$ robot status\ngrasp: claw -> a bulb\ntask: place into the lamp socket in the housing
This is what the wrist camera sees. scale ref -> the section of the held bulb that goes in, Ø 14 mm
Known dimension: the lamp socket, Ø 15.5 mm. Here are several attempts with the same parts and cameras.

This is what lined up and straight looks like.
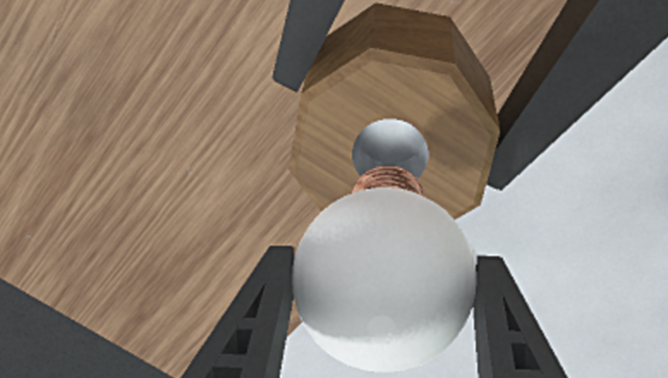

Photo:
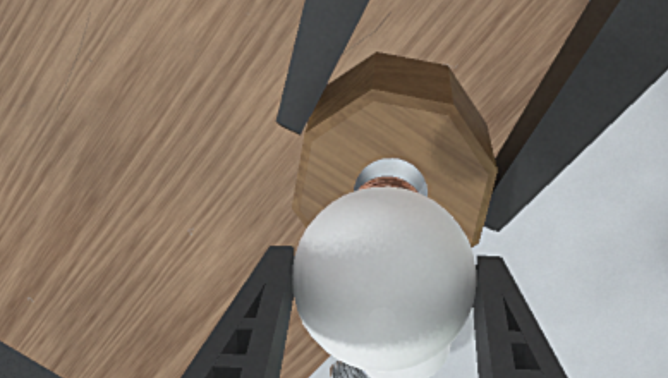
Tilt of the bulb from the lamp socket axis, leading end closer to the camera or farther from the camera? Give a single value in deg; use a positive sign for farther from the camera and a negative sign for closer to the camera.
0

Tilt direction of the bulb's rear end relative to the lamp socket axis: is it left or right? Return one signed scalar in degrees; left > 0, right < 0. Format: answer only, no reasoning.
0

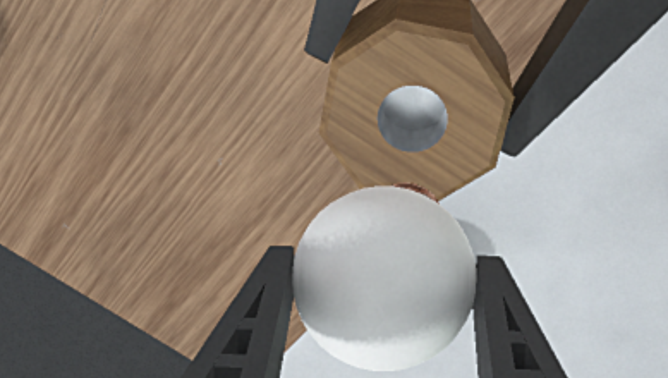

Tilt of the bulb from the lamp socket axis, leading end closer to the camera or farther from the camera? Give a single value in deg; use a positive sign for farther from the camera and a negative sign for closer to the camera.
5

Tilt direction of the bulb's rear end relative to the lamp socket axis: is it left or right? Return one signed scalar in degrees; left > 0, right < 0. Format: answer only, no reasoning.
6

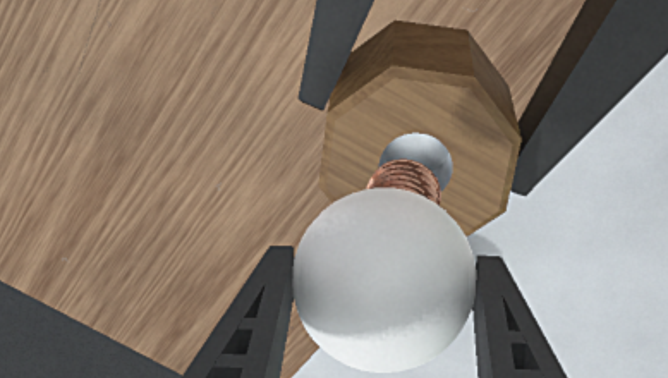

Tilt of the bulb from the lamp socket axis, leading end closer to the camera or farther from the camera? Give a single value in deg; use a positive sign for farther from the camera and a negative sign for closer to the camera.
-3

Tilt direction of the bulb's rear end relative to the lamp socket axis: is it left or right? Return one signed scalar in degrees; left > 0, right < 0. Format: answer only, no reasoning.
6
